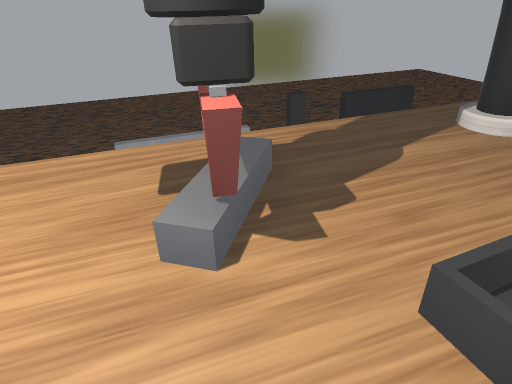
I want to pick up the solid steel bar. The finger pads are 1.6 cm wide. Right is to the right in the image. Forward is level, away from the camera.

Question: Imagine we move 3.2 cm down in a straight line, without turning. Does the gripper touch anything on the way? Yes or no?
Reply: Yes
